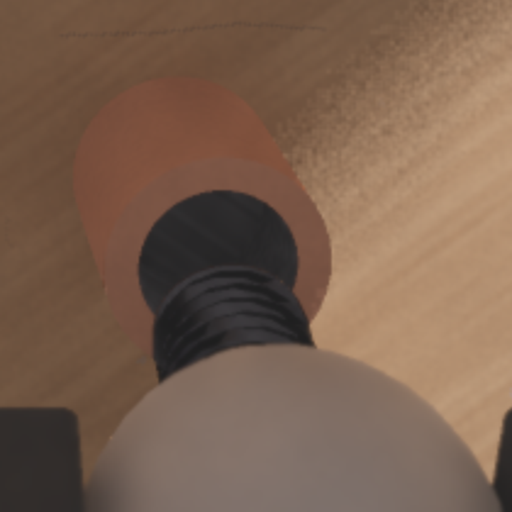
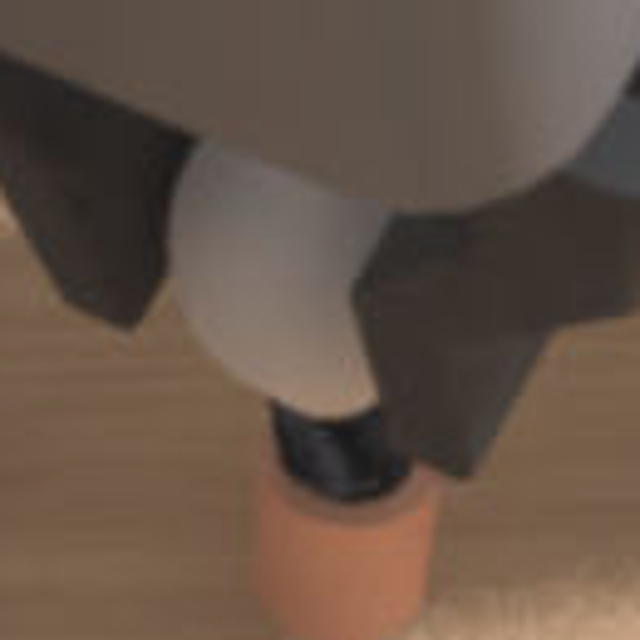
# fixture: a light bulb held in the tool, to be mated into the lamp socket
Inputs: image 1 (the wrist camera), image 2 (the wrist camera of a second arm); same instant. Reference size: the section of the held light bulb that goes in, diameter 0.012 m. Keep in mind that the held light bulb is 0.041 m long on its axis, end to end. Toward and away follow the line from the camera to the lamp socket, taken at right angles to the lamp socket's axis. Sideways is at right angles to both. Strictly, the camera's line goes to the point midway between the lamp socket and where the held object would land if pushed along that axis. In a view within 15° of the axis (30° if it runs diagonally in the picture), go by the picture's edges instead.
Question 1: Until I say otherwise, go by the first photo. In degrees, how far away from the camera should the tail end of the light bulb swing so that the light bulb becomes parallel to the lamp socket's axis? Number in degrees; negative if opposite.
-3
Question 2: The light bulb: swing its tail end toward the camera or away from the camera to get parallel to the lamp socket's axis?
Toward
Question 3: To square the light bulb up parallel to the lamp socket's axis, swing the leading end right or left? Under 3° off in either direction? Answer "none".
Left
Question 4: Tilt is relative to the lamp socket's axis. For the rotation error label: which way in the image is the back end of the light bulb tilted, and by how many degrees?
Left, 6°
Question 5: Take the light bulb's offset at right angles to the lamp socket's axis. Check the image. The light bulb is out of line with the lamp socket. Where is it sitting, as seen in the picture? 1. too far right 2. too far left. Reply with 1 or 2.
2
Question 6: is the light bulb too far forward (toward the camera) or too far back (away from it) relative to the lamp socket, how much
too far back, 2.9 mm
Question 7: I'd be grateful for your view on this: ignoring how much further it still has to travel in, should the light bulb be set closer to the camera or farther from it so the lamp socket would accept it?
closer
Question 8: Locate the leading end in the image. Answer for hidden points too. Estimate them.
[228, 330]
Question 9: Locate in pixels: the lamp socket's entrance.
[218, 266]
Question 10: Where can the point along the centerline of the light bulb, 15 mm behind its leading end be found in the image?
[259, 450]
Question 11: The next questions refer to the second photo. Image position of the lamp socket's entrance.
[351, 453]
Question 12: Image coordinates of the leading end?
[336, 447]
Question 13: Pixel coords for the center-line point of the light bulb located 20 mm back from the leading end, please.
[326, 302]
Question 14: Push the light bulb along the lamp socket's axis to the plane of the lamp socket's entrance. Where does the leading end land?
[333, 475]
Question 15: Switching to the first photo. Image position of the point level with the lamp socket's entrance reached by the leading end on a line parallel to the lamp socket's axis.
[217, 306]
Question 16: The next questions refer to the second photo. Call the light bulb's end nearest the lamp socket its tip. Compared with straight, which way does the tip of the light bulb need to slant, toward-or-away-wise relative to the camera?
Toward the camera
